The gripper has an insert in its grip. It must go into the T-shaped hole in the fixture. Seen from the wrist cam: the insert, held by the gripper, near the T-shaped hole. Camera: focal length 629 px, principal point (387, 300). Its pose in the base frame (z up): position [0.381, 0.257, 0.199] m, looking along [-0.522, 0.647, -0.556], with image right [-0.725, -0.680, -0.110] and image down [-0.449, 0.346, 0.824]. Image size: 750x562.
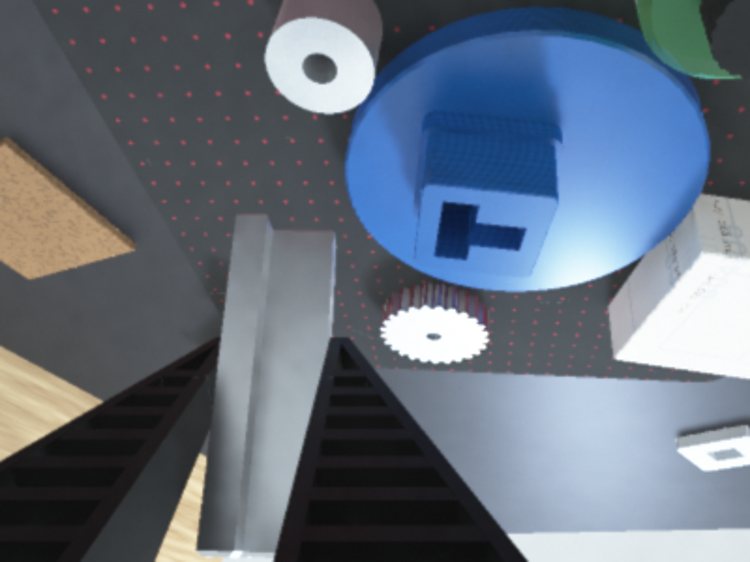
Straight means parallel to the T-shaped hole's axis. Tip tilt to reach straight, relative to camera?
11° away from the camera.

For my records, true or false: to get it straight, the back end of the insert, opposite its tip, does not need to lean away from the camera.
True

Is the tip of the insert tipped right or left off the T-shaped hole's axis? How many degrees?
Left, 6 degrees

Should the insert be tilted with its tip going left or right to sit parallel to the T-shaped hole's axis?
Right

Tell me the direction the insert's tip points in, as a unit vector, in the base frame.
[0.20, -0.08, -0.98]

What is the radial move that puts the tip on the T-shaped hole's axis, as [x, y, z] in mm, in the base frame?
[-50.6, -16.9, 0.0]

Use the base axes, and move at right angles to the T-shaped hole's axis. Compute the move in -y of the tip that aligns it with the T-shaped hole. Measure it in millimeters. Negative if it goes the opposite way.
16.9

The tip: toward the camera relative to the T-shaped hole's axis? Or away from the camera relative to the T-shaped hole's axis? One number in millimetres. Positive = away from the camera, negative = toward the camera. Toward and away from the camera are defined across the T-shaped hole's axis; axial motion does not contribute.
-18.4

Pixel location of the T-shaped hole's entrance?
(480, 235)

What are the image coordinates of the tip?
(290, 234)

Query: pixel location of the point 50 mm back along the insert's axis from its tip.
(274, 439)

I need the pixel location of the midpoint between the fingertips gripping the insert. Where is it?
(283, 350)

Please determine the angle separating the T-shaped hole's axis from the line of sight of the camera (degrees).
50 degrees

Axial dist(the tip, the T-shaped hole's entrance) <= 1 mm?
No

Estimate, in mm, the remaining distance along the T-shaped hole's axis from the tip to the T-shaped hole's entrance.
23.9 mm

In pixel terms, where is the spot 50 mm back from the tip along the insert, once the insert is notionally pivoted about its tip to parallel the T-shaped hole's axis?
(242, 424)

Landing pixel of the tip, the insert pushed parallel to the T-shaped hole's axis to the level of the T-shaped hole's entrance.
(308, 166)
